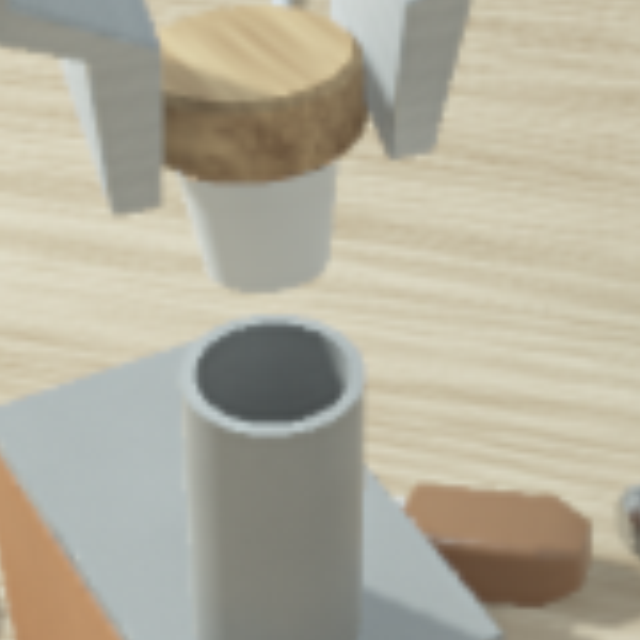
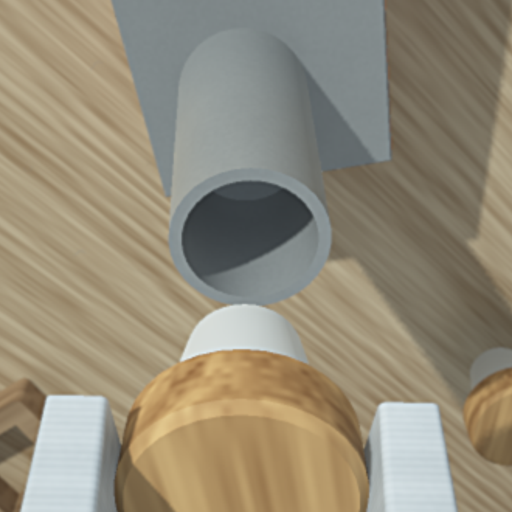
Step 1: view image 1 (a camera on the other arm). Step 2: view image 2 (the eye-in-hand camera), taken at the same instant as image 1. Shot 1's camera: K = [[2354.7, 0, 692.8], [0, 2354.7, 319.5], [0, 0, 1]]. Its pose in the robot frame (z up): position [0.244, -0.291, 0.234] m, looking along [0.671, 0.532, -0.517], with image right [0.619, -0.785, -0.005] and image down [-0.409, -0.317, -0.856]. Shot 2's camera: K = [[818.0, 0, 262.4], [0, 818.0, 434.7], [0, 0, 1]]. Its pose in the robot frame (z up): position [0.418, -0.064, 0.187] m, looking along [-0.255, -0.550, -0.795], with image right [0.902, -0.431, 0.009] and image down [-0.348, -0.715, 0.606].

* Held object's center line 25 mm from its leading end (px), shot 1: x=247, y=61
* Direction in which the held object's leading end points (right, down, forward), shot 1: [-0.01, 0.84, 0.55]
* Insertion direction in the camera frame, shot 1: [-0.10, 0.77, 0.64]
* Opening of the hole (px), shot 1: x=273, y=372

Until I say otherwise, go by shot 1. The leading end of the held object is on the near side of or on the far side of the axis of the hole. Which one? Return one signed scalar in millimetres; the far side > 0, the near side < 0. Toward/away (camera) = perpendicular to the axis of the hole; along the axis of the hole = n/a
-2.9
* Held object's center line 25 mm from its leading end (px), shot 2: x=241, y=499

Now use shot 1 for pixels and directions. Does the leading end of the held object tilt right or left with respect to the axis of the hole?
Right
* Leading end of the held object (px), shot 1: x=268, y=260
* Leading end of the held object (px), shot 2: x=244, y=354
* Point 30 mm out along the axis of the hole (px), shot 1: x=269, y=168
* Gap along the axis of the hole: 19.3 mm
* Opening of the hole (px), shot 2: x=250, y=242

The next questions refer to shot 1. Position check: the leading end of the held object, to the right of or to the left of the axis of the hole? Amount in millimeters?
Left, 0.3 mm
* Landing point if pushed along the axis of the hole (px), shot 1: x=270, y=388
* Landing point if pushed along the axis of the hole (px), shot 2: x=241, y=259
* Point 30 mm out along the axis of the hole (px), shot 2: x=257, y=401

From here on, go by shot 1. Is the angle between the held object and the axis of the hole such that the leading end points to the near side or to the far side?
Near side

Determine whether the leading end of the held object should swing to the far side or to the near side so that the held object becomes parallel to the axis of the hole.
Far side
